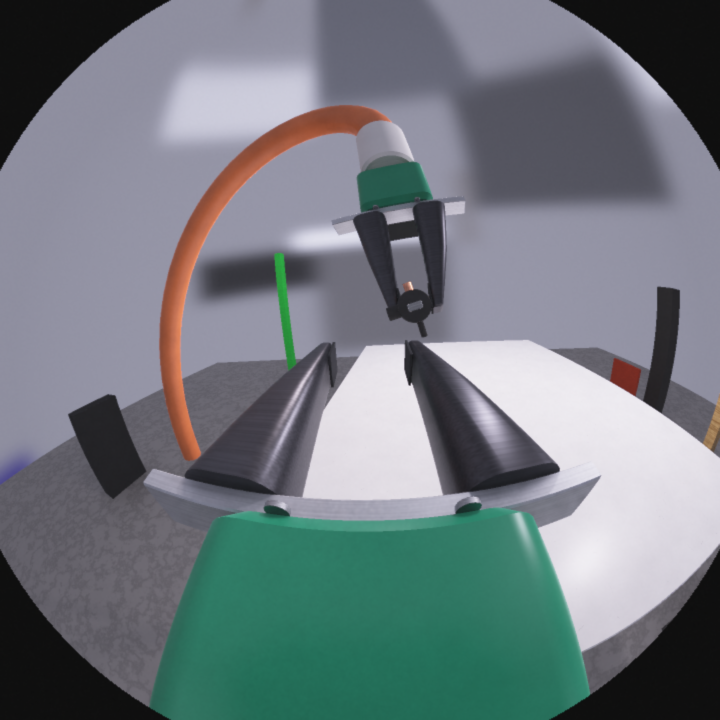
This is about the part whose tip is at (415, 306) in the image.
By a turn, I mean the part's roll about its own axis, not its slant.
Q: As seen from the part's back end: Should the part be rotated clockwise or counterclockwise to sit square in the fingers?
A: counterclockwise

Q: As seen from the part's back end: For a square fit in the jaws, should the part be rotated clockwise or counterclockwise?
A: counterclockwise
